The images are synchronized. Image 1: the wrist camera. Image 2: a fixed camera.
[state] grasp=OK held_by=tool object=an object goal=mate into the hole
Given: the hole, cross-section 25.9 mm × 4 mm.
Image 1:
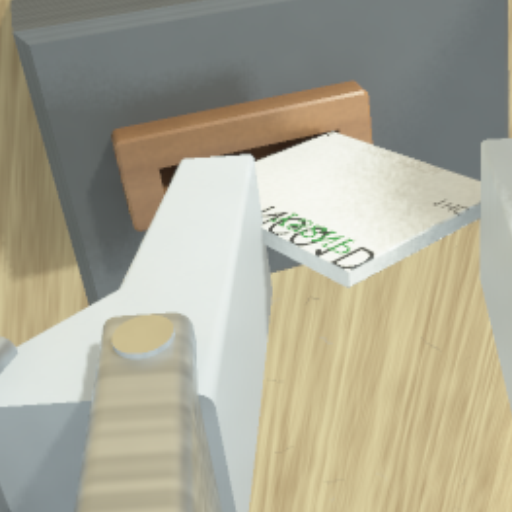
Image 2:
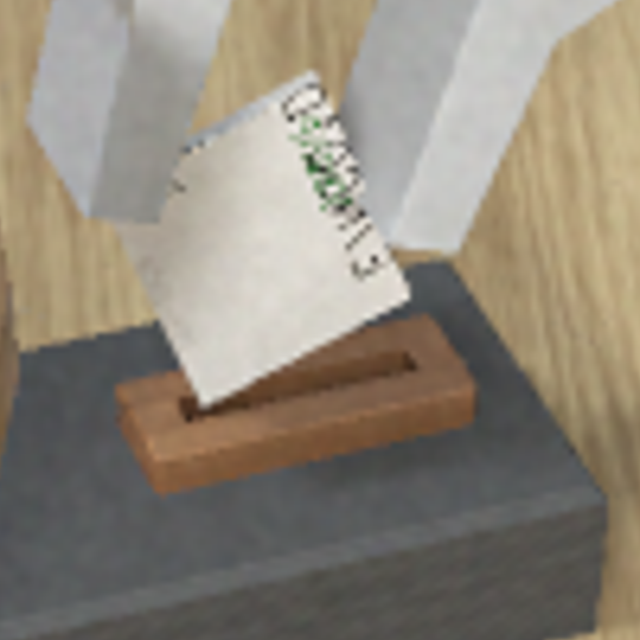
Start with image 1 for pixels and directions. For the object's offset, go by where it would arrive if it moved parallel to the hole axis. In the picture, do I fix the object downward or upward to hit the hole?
Fix it downward in the picture.

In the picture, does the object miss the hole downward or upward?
It misses upward in the picture.

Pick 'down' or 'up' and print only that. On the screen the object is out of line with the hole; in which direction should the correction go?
down

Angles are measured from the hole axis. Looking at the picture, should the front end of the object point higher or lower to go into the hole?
higher

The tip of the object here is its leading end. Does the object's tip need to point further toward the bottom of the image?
No

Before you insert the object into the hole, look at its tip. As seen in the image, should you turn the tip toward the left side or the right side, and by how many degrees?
The right side, 21 degrees
